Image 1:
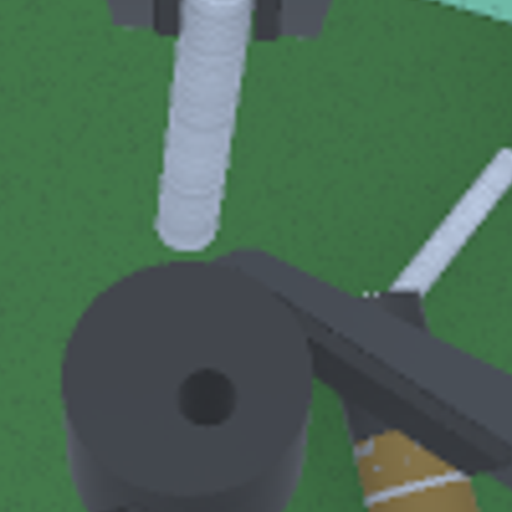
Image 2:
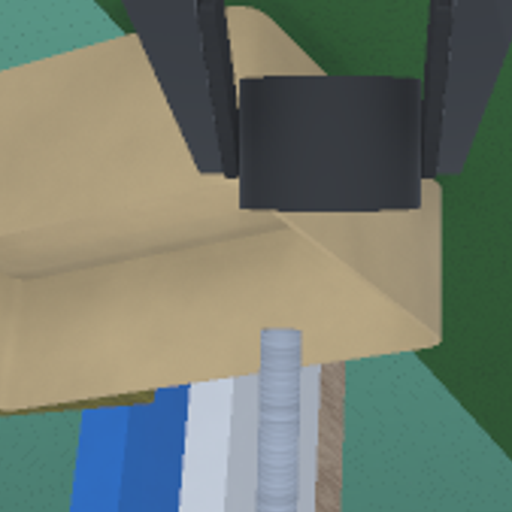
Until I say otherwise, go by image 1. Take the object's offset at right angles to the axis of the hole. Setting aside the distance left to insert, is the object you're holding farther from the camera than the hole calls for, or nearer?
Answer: Farther

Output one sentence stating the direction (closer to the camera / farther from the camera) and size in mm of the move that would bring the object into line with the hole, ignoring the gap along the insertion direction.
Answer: Move it 10.9 mm closer to the camera.

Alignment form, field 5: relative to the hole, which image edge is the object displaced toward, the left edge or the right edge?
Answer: Left edge

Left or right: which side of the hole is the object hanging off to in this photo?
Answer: left

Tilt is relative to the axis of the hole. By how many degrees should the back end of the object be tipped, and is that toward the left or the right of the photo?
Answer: 3°, toward the left.

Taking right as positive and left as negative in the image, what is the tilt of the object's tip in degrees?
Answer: -3°
